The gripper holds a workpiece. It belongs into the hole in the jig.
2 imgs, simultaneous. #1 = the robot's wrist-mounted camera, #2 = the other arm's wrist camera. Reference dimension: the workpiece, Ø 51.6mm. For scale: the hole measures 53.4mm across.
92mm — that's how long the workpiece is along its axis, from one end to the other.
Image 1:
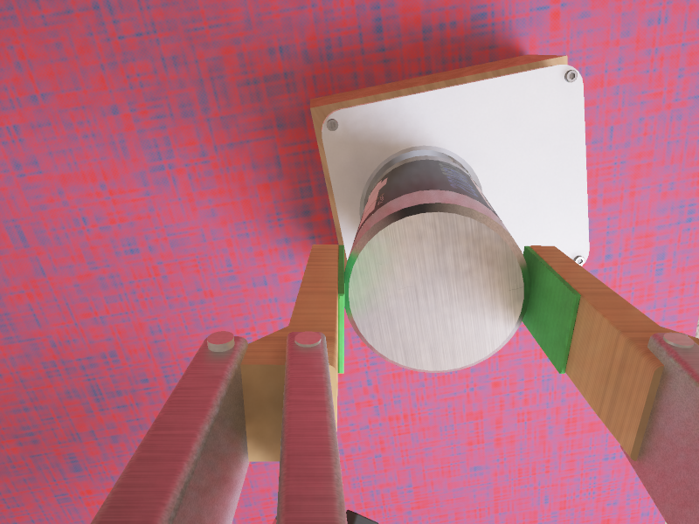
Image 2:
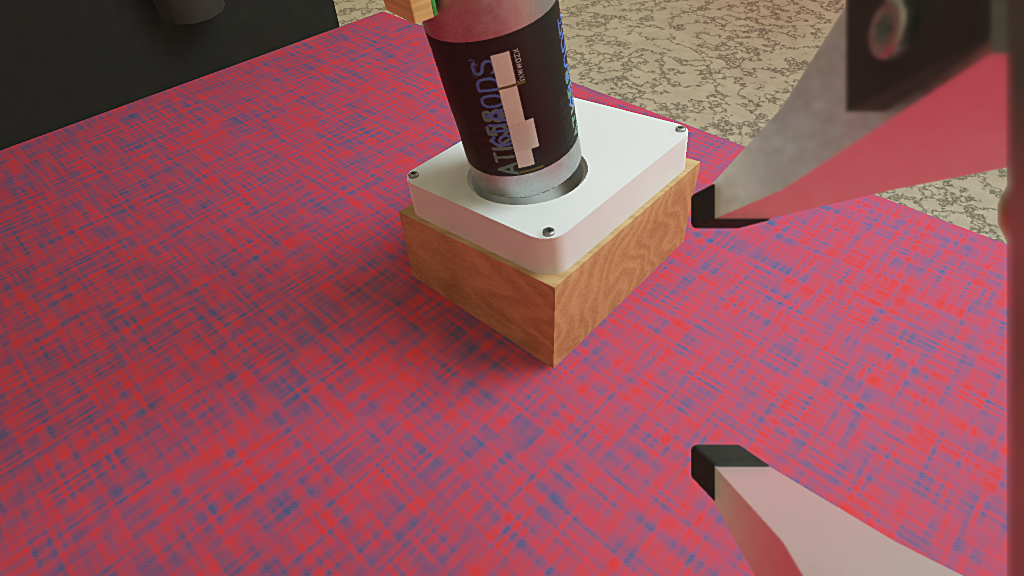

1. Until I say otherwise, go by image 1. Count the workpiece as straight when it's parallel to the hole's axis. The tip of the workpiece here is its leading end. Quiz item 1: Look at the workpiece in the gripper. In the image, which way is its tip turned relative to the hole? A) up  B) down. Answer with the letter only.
A
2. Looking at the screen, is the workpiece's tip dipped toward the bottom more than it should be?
No
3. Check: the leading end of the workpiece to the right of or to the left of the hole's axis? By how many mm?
0 mm
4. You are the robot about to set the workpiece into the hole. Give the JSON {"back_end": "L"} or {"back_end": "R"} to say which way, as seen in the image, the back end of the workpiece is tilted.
{"back_end": "L"}
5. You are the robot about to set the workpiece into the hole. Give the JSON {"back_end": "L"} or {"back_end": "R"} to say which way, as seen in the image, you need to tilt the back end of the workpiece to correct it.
{"back_end": "R"}
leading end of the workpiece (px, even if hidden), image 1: [423, 213]
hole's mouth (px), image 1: [422, 209]
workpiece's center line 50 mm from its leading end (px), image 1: [428, 248]
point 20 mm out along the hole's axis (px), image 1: [431, 219]
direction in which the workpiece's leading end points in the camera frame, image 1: [0.11, -0.35, 0.93]
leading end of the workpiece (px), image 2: [526, 164]
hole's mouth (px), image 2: [526, 171]
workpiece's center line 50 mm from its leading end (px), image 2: [503, 65]
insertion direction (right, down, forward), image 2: [0.10, 0.75, 0.65]
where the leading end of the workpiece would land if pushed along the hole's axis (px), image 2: [527, 171]
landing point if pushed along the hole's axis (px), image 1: [421, 211]
